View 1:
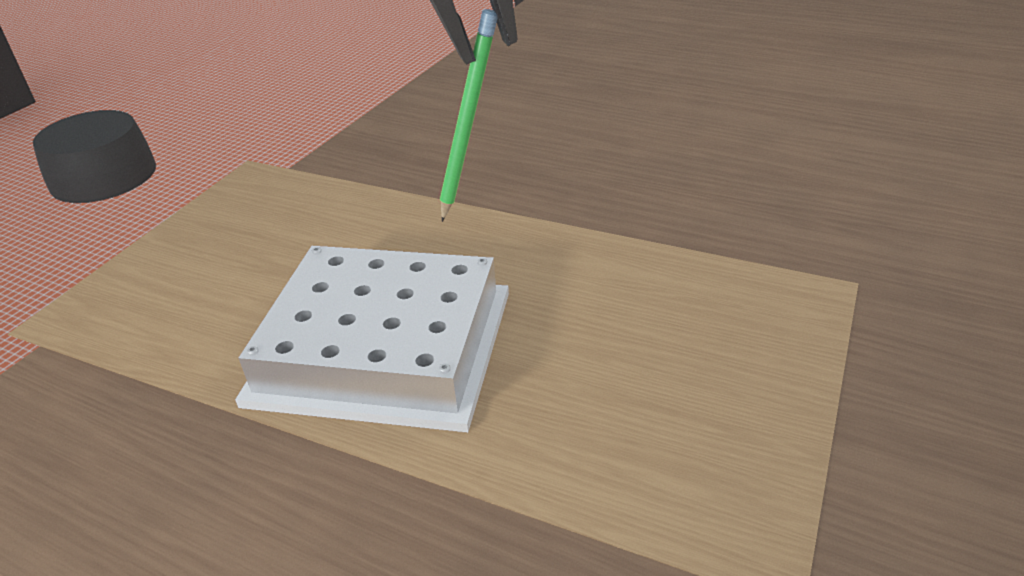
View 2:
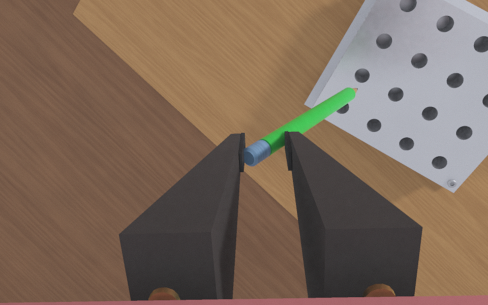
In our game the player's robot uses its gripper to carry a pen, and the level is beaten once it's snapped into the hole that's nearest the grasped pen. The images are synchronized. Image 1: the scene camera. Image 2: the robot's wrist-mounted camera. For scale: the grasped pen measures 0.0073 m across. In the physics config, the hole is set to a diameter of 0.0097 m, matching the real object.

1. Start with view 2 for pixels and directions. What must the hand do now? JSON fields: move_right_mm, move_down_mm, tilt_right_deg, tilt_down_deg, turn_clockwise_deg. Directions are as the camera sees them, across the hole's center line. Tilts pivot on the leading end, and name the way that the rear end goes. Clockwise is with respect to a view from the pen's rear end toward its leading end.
{"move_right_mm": 1.2, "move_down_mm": 3.7, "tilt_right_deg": 18, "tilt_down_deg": -2, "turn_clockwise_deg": 0}
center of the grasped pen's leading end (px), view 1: (442, 221)
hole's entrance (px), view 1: (449, 297)
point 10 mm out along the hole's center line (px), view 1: (447, 282)
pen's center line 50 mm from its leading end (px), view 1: (463, 129)
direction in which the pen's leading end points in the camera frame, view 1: [-0.25, 0.83, 0.51]
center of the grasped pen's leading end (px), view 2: (357, 88)
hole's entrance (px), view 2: (362, 75)
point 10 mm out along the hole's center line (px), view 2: (361, 78)
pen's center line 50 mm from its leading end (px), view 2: (316, 114)
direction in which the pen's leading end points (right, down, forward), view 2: [0.57, -0.35, 0.74]
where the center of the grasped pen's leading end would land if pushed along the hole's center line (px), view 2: (360, 70)
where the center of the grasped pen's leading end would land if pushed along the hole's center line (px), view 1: (452, 300)
